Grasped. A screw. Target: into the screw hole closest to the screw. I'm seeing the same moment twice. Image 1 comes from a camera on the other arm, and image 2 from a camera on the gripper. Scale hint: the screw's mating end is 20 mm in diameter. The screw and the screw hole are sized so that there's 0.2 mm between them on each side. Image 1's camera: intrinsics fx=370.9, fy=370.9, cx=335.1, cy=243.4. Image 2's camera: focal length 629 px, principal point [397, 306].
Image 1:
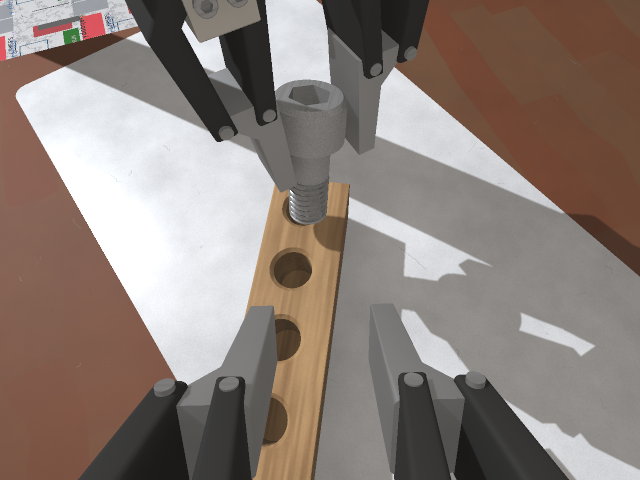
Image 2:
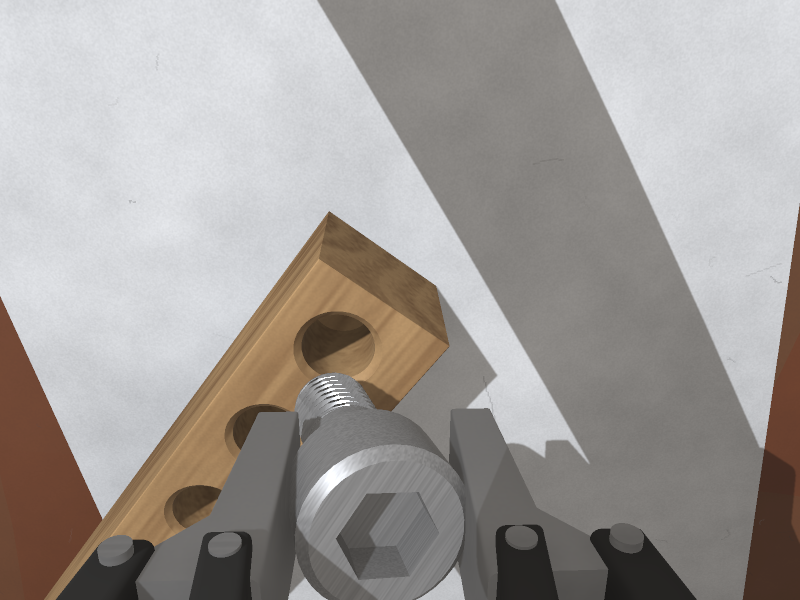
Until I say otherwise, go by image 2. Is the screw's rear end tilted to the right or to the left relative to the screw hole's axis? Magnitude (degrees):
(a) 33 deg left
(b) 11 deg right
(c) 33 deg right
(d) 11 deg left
b
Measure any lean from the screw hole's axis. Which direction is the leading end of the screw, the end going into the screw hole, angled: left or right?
left
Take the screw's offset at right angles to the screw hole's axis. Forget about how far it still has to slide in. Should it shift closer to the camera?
Yes
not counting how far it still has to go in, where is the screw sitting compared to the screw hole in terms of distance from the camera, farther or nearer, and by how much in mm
farther, 10.1 mm
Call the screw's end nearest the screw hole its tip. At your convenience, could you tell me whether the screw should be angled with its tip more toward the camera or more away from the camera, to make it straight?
Toward
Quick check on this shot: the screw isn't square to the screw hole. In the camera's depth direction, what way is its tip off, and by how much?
Away from the camera, 16°
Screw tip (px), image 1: [308, 212]
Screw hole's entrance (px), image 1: [303, 208]
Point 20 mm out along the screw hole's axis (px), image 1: [300, 189]
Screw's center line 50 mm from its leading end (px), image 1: [309, 126]
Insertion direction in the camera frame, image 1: [0.00, 0.40, 0.92]
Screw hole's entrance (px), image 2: [337, 351]
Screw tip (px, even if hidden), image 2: [331, 406]
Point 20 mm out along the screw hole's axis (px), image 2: [333, 391]
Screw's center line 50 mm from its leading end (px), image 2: [371, 496]
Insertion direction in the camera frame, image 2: [-0.03, -0.43, 0.90]
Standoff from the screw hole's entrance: 12.1 mm
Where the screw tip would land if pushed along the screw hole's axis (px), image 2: [333, 382]
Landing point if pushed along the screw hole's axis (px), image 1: [309, 223]
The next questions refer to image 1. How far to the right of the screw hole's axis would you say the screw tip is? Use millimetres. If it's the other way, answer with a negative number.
2.0
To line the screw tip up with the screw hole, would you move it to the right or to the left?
Left
